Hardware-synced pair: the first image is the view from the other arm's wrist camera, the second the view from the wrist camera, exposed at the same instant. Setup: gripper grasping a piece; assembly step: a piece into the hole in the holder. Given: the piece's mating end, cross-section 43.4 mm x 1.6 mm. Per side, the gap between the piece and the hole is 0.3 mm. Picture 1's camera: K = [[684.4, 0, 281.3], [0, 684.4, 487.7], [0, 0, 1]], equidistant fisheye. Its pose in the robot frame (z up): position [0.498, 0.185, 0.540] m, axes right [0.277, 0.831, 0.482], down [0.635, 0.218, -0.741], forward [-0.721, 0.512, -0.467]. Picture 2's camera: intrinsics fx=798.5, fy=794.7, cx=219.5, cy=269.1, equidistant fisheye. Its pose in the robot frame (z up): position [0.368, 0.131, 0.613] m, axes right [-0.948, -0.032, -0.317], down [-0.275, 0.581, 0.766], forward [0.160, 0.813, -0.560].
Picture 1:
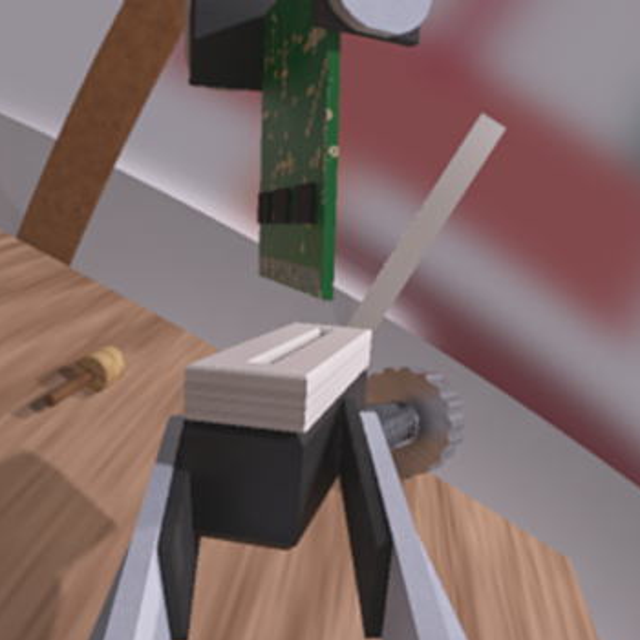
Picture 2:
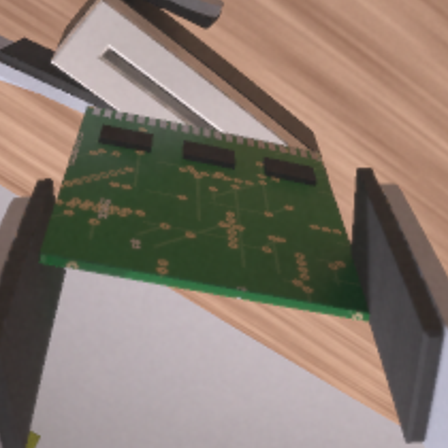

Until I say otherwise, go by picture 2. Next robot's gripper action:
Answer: Tilt the piece's rear end 3° farther from the camera, pivoting on its leading end. Turn it 28° clockwise, as seen from its rear end. Move the piece 1.5 mm left and 1.7 mm farther from the camera. Then push it straight in.
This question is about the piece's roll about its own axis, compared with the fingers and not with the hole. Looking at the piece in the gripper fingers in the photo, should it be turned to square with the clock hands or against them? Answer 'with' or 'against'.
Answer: against
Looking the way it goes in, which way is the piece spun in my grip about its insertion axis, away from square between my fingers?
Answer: Clockwise
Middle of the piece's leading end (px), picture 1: [289, 285]
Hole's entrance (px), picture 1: [299, 342]
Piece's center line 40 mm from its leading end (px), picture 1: [294, 43]
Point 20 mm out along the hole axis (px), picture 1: [306, 219]
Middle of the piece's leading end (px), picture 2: [204, 131]
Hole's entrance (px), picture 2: [195, 120]
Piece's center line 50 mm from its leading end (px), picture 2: [210, 283]
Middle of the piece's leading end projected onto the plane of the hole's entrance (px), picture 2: [202, 112]
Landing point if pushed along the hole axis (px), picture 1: [285, 341]
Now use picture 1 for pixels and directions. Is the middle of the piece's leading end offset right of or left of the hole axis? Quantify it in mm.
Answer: Left, 2.2 mm
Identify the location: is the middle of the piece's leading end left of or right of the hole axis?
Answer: Left
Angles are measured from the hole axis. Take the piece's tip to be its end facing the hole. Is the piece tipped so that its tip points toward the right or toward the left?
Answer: Its tip points toward the right.
